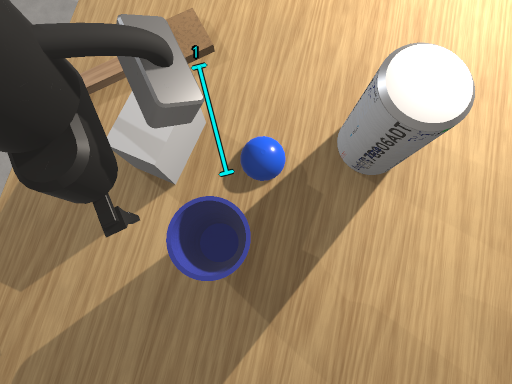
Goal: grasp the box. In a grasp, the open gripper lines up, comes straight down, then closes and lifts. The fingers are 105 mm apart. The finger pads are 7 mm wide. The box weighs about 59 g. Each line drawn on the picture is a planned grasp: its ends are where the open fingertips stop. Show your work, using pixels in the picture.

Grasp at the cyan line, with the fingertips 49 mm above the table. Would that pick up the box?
Open fingertips: (199, 66) and (226, 172)
Way in: clear.
Between the pads: nothing. They close 5 mm to the side of it.
Answer: No
